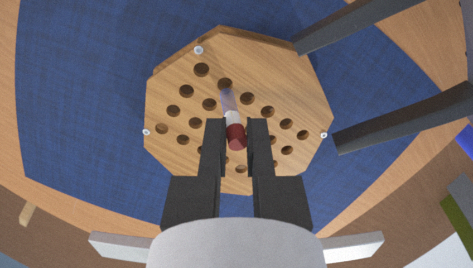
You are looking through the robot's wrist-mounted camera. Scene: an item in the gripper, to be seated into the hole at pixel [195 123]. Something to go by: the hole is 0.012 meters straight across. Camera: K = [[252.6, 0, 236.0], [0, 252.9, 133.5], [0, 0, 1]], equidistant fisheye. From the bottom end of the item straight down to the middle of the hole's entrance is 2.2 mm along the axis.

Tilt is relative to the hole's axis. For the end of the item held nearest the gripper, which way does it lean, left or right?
right

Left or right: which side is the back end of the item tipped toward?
Right
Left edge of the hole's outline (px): (188, 122)
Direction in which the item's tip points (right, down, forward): [-0.17, -0.73, 0.66]
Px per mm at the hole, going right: 1.2
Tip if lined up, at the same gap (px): (195, 124)
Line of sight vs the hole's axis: 35°

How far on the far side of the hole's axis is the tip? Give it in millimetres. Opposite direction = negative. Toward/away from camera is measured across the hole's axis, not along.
-30.7
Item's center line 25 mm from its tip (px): (231, 115)
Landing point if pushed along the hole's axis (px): (226, 91)
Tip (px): (226, 93)
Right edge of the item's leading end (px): (232, 92)
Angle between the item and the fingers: 14°

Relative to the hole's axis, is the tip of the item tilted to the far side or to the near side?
Near side

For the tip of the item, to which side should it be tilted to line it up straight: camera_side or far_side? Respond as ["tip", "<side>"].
["tip", "far_side"]
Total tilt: 13°
